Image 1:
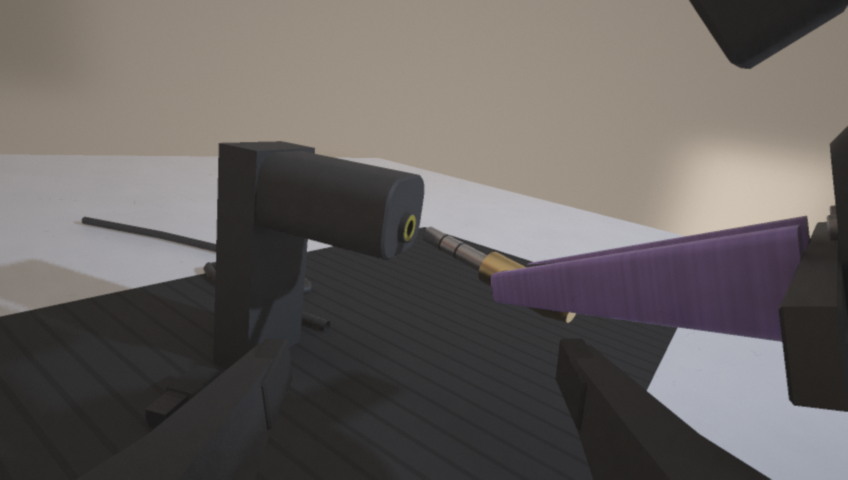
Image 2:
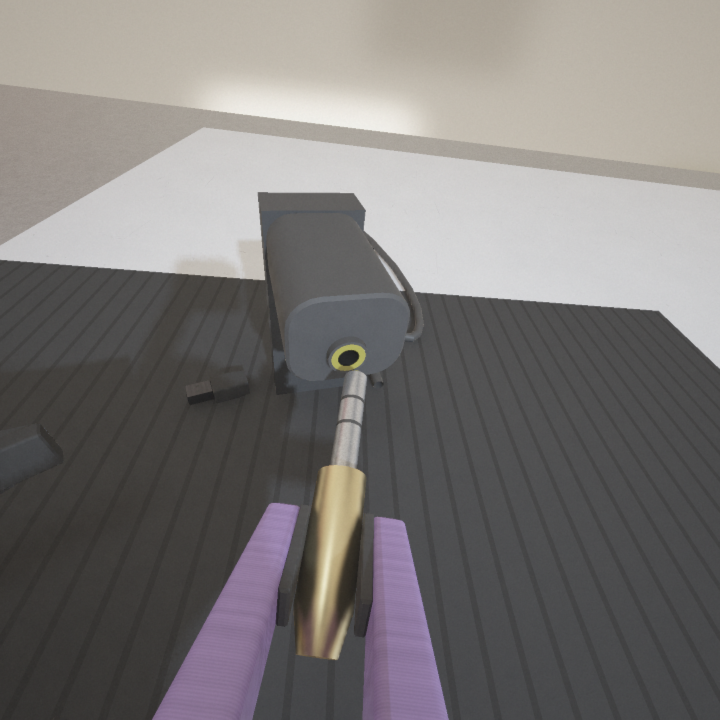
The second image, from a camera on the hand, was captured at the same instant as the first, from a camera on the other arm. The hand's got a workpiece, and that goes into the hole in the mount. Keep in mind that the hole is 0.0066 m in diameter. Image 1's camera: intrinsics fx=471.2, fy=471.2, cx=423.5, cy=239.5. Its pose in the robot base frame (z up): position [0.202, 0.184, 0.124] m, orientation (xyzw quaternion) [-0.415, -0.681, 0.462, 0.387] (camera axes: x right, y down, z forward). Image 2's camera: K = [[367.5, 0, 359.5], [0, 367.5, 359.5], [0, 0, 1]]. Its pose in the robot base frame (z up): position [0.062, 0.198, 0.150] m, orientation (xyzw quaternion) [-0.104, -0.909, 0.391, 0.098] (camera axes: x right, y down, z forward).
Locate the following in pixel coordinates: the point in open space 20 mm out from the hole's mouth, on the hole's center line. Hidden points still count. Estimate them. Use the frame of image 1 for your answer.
[458, 239]

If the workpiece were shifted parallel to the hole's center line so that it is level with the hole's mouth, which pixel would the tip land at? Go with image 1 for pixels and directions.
[410, 229]

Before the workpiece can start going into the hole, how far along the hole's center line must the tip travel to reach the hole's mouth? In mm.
6.8 mm

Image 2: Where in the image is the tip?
[356, 375]

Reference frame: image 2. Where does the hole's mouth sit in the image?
[348, 358]

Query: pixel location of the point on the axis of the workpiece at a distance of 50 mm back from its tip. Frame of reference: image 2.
[328, 574]

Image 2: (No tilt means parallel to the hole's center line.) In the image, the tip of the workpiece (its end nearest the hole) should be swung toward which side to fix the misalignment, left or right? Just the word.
left

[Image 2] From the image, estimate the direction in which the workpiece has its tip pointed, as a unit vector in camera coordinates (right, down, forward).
[0.10, -0.75, 0.65]

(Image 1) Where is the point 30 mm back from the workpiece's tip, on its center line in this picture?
[488, 266]

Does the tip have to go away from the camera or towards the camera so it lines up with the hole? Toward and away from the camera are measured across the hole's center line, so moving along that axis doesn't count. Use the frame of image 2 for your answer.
Towards

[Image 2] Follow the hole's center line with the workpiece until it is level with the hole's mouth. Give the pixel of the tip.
[350, 359]

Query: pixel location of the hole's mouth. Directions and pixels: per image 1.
[410, 228]

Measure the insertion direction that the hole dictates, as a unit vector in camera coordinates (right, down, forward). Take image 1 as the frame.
[-0.92, -0.23, 0.31]

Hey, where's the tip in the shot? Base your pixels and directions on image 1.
[426, 233]

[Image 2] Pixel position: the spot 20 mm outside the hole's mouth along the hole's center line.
[367, 409]
